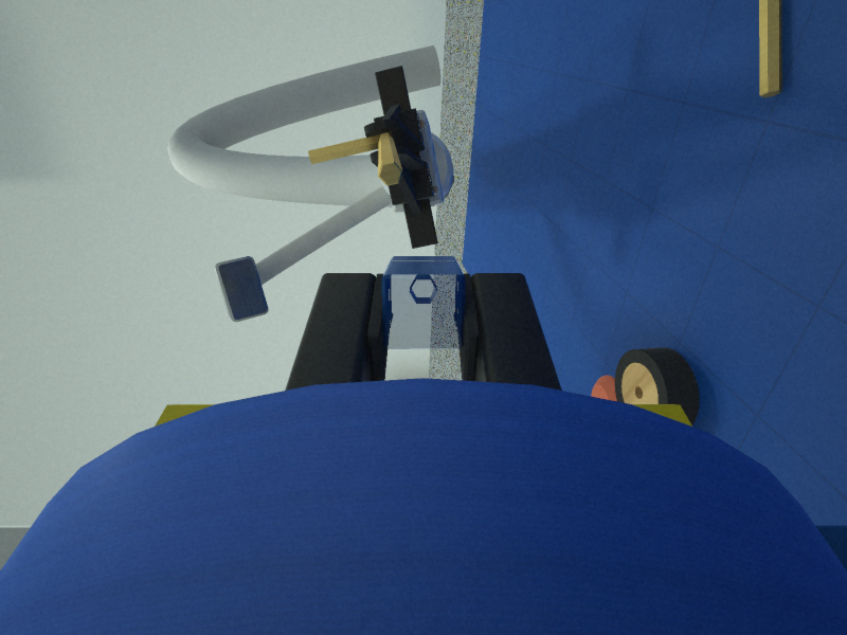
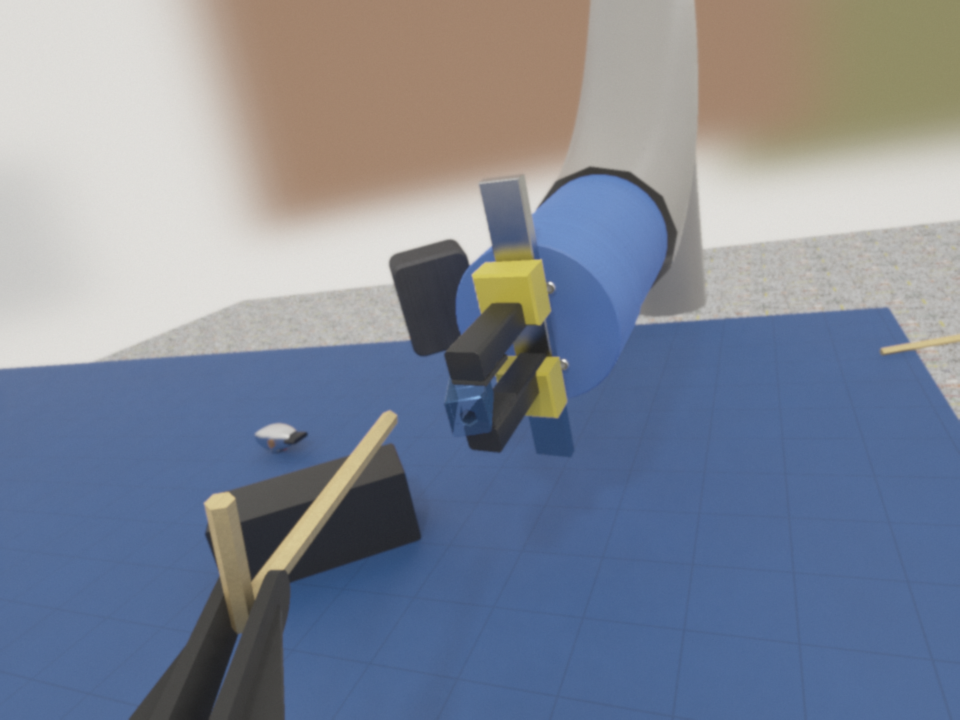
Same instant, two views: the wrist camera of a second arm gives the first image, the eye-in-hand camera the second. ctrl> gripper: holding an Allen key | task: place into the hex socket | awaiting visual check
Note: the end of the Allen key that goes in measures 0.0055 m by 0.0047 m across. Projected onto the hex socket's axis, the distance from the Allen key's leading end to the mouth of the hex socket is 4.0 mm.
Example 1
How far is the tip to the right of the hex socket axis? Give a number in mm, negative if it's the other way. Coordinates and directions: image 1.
-7.0
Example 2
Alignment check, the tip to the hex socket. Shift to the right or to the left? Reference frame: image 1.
right
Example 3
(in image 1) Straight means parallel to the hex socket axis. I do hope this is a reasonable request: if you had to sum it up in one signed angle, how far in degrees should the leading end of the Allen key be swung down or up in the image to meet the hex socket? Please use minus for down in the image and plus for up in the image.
+11°
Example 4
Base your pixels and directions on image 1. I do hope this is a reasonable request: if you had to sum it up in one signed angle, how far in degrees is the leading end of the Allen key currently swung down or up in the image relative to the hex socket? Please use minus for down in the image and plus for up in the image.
-11°
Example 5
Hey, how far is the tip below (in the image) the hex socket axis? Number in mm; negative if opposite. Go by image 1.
-23.5
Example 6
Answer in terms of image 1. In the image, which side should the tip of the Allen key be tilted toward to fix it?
Left
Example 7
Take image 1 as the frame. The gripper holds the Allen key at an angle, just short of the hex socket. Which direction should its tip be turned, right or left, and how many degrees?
Left, 5 degrees
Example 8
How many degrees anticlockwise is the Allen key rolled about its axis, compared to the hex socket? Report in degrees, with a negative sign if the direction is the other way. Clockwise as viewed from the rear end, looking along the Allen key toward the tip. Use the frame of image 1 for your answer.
-12
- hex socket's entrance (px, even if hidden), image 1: [423, 285]
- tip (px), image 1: [390, 173]
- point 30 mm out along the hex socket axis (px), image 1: [423, 265]
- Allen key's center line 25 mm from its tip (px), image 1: [388, 159]
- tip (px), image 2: [390, 417]
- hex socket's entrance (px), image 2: [467, 417]
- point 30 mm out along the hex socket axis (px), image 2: [460, 475]
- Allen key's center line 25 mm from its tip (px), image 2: [358, 460]
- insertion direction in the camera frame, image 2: [0.05, -0.47, 0.88]
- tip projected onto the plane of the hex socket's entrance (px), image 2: [392, 410]
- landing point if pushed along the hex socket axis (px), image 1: [389, 173]
